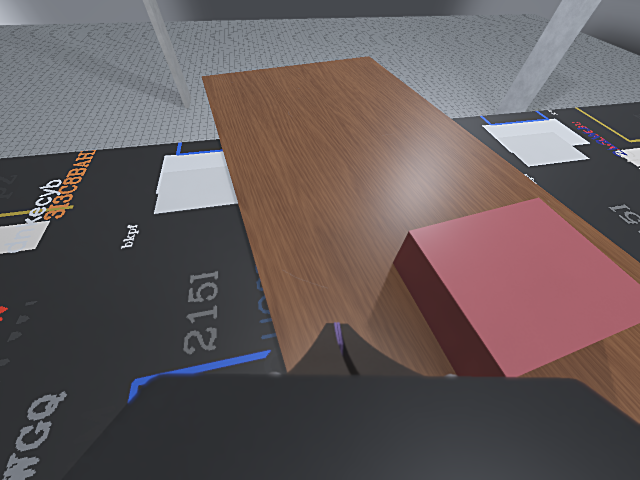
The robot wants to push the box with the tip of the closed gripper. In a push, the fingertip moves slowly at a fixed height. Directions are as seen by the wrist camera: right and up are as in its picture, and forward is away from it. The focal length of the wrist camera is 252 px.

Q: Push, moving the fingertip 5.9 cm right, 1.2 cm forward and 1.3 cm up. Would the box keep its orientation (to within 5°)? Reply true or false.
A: true

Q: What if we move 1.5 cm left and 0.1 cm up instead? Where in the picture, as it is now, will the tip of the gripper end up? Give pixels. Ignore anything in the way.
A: (300, 327)

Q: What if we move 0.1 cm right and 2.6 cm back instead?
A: (344, 359)

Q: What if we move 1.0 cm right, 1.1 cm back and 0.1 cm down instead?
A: (364, 342)

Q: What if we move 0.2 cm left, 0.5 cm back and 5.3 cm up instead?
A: (333, 201)
